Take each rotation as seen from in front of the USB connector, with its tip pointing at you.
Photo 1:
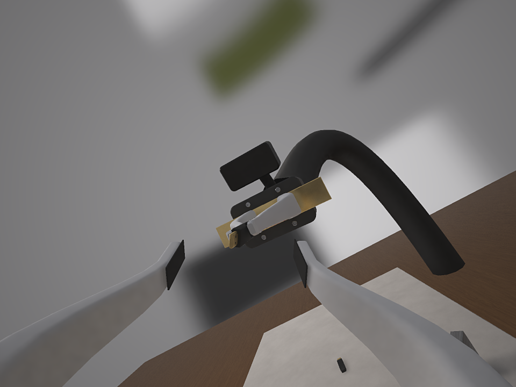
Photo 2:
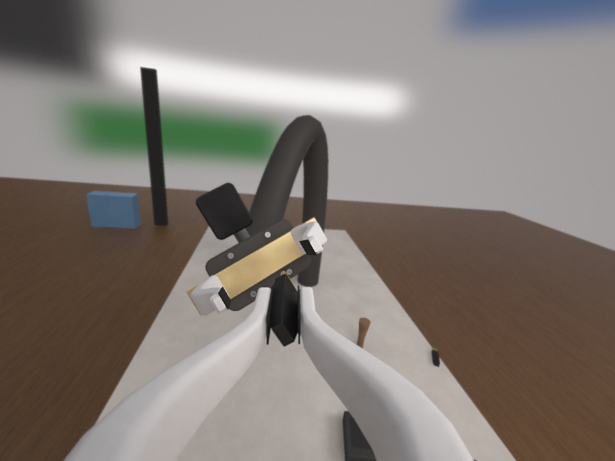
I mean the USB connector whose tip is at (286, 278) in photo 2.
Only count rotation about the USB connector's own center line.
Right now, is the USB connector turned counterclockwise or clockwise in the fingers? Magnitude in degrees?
clockwise, 30°
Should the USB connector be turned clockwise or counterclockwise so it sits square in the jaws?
counterclockwise
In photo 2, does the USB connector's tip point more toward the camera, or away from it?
away
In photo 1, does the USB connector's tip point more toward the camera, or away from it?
toward
